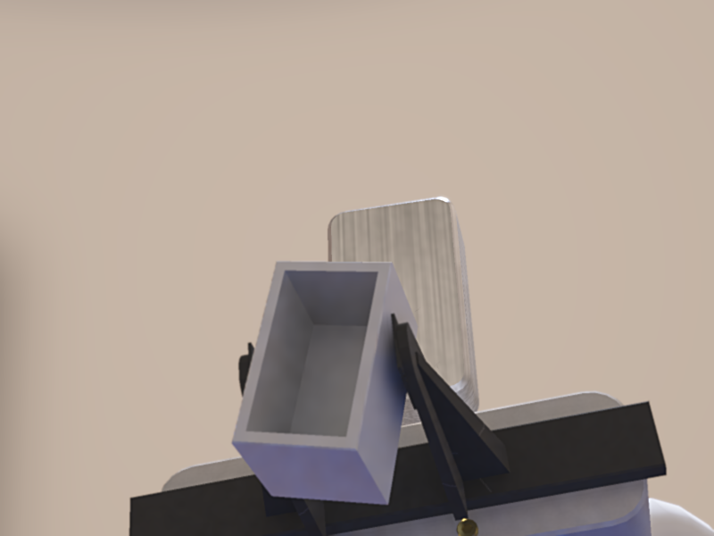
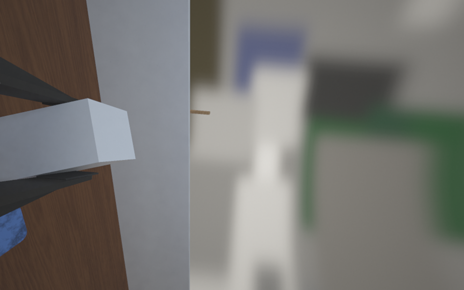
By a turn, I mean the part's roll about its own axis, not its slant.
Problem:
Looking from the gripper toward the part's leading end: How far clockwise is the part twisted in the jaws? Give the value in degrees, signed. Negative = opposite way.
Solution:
-16
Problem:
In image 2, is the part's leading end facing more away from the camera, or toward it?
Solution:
Away
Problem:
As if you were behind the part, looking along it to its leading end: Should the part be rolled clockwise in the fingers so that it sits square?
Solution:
Yes
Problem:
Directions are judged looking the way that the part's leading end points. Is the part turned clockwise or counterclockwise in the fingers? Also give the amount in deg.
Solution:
Counterclockwise, 16 degrees
